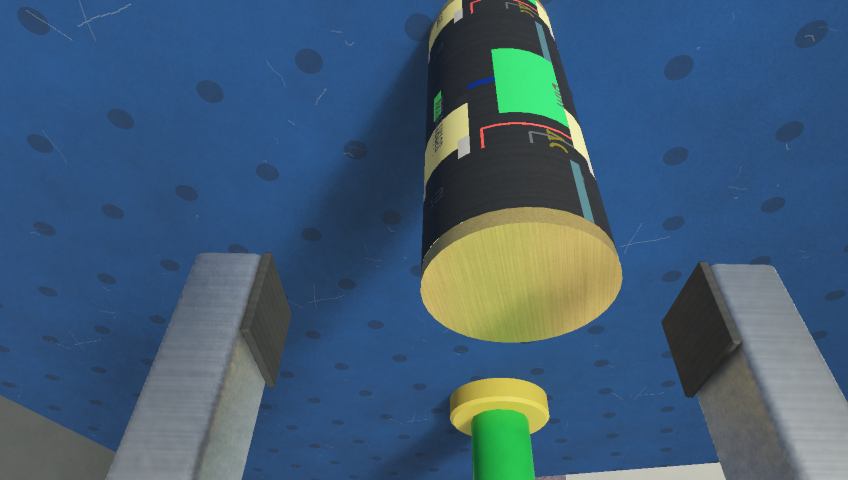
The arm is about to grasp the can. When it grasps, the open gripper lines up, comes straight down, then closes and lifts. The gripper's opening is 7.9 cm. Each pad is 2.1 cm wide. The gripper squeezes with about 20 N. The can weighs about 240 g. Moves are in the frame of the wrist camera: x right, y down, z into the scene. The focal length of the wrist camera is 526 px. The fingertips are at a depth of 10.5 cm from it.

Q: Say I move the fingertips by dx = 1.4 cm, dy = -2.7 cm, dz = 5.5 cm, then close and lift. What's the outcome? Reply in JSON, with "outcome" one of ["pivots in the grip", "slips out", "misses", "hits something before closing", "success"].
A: {"outcome": "success"}

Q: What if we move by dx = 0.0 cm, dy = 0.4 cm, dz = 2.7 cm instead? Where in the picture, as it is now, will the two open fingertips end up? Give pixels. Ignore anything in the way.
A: (311, 291) and (626, 298)

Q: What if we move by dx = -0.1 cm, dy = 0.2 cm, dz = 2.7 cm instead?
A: (307, 282) and (622, 289)

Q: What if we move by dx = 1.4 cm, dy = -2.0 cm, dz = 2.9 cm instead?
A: (368, 195) and (678, 202)
